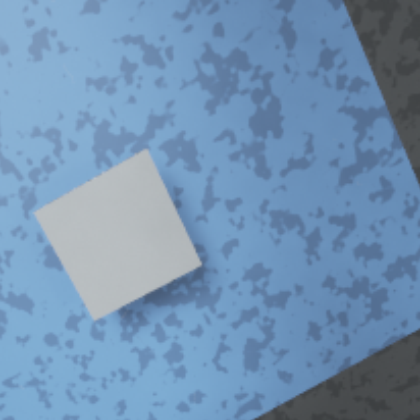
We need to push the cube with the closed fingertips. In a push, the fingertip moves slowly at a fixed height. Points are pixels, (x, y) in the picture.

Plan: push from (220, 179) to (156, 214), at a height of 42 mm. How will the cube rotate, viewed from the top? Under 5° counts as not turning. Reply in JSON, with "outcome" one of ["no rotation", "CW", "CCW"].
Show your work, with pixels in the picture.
In the picture, it goes mostly left.
The center of mass is at (117, 232). Projected to the push's height, it's at (118, 236).
The push's line passes through the center of mass.
Pushing left, through the center of mass, slides it with almost no turn.
Answer: {"outcome": "no rotation"}
